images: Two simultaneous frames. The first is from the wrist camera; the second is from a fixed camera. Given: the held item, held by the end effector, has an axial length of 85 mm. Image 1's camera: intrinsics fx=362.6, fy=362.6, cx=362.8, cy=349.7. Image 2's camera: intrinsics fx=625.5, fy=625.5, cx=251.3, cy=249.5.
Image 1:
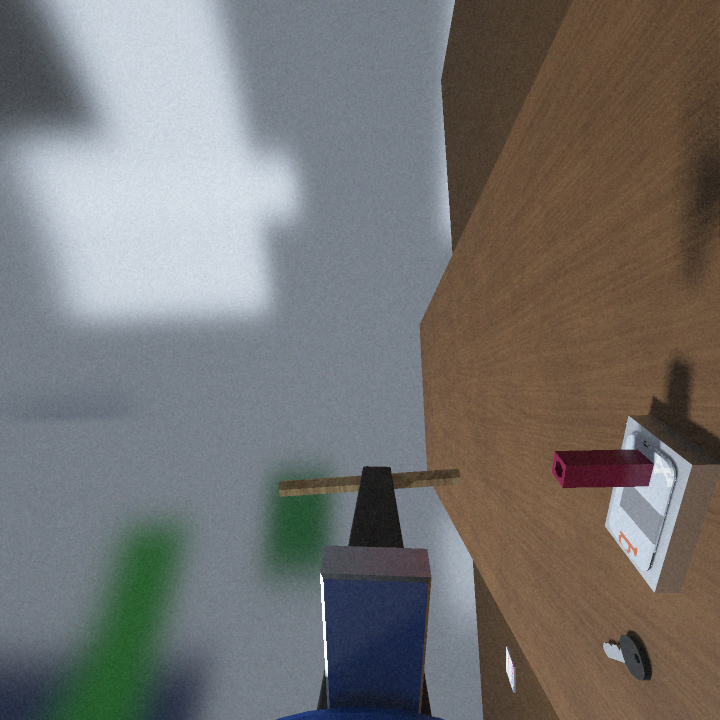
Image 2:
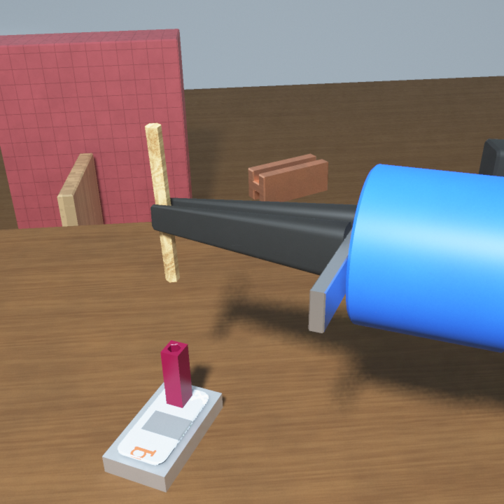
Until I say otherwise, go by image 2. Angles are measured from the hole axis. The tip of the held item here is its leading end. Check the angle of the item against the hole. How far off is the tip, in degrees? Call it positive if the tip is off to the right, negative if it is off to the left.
+2°
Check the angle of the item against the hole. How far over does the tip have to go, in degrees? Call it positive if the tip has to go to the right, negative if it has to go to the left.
-2°
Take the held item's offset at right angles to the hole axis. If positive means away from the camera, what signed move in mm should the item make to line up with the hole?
+2.0 mm
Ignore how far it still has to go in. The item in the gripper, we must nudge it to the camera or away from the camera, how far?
Away from the camera, 2.0 mm.
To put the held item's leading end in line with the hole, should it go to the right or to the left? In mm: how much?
left, 3.0 mm
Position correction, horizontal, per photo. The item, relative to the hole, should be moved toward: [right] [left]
Left
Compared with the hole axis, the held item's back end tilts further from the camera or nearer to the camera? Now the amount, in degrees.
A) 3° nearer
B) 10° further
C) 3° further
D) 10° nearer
A
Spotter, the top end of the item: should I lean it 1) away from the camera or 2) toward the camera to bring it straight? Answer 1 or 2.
1
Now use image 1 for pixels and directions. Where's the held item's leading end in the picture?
(459, 476)
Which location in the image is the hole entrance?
(558, 469)
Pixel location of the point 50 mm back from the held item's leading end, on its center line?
(352, 483)
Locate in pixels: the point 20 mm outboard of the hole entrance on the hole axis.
(514, 470)
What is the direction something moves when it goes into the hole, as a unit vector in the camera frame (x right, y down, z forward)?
[1.00, -0.04, -0.05]
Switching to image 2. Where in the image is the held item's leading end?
(172, 278)
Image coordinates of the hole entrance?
(174, 348)
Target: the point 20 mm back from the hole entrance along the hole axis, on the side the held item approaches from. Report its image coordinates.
(171, 318)
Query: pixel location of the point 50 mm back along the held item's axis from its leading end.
(161, 193)
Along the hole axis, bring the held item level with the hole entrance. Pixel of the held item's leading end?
(179, 349)
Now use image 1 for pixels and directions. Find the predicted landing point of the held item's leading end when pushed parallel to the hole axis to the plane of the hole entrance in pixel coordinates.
(562, 474)
